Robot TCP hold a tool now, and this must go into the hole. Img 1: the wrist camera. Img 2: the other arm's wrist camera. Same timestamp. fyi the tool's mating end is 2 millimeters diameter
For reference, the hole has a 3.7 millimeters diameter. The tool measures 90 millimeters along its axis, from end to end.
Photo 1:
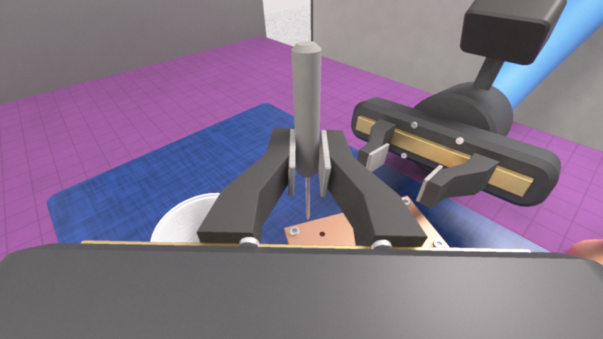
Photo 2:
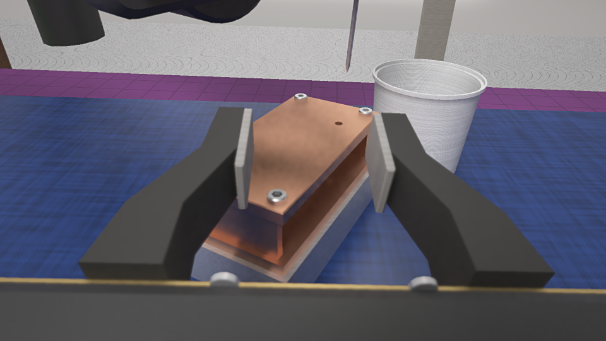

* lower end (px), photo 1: (308, 219)
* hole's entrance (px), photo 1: (322, 234)
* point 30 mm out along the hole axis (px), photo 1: (323, 201)
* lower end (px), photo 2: (346, 72)
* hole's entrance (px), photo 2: (338, 123)
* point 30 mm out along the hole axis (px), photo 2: (343, 55)
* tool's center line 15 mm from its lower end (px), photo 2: (351, 37)
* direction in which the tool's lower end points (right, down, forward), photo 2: [-0.06, 0.82, 0.58]
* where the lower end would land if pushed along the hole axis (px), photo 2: (343, 114)
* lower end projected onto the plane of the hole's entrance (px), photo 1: (308, 240)

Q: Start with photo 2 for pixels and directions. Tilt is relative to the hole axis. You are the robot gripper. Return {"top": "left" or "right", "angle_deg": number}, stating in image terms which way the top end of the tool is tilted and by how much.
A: {"top": "right", "angle_deg": 3}

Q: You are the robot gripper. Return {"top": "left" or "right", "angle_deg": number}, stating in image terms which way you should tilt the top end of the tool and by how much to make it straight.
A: {"top": "left", "angle_deg": 3}

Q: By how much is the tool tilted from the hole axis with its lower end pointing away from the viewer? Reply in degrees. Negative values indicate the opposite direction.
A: +3

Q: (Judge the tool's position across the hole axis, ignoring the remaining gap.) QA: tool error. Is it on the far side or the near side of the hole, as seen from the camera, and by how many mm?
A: Far side, 9.5 mm

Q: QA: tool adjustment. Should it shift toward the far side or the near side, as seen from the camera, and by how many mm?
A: Near side, 9.5 mm

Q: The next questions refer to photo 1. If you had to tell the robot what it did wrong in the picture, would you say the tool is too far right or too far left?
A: I'd say it's too far left.

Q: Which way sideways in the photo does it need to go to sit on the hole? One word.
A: right
